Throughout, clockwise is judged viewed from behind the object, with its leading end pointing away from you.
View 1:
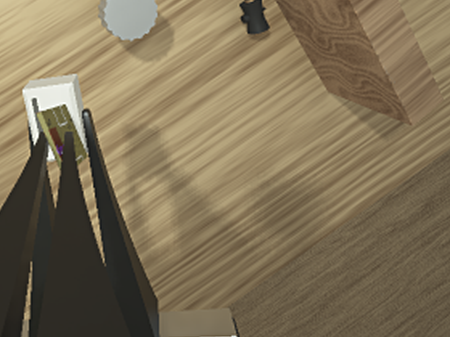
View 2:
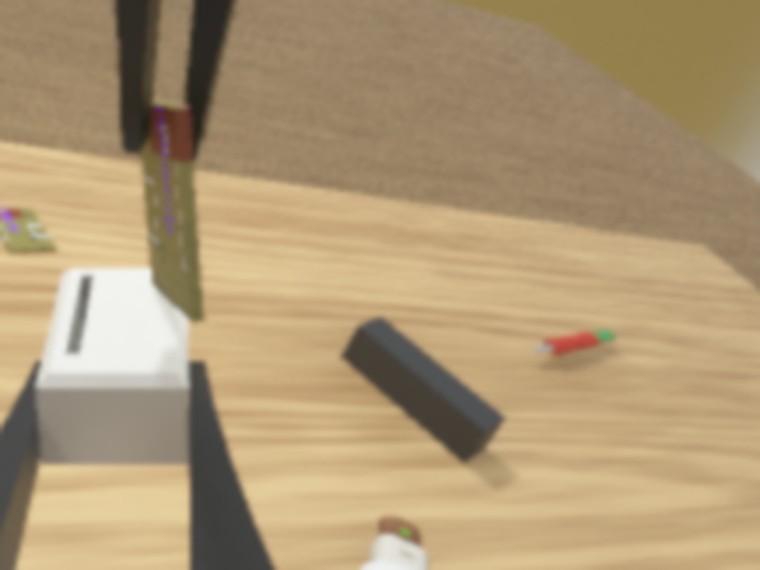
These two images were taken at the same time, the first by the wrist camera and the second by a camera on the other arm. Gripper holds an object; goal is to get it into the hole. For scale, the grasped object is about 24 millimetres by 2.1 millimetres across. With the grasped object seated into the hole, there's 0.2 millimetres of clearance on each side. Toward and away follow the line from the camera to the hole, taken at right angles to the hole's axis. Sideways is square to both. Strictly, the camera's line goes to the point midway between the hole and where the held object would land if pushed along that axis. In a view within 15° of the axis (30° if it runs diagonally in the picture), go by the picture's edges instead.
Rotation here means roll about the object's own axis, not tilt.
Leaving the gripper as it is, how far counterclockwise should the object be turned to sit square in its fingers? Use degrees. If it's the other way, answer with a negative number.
-25
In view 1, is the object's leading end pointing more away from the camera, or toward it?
Away
